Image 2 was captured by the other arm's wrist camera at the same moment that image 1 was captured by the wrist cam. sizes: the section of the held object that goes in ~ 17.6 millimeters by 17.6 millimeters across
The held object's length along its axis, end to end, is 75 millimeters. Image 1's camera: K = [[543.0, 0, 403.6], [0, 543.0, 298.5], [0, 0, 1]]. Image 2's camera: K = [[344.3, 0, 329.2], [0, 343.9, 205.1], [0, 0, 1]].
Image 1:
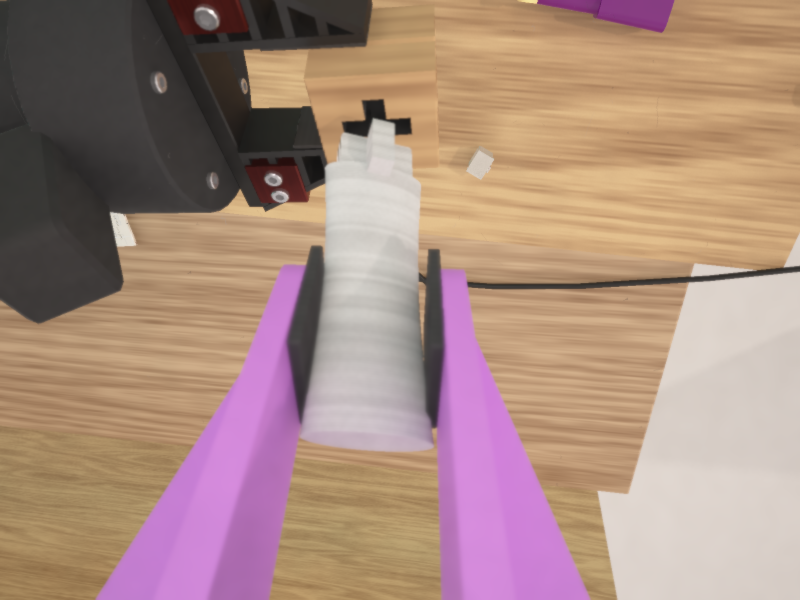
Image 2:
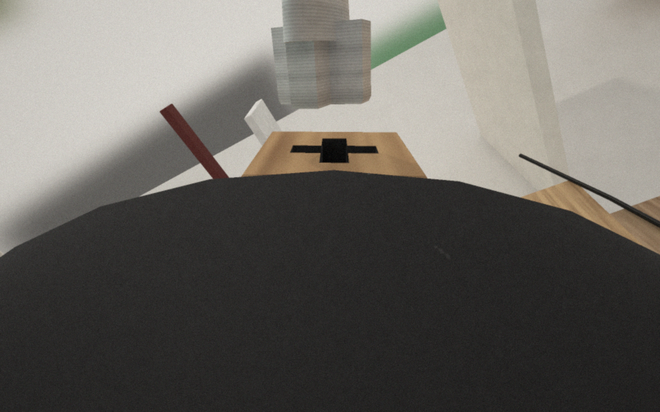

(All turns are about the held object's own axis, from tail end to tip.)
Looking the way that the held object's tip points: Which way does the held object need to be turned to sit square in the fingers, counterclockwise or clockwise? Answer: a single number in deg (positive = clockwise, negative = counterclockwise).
-15.8

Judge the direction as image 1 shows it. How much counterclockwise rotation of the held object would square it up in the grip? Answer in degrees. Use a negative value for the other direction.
15.8

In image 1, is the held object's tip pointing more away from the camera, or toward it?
Away

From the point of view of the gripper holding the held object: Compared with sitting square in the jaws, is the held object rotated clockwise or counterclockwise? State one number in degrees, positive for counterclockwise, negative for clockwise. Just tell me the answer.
-15.8
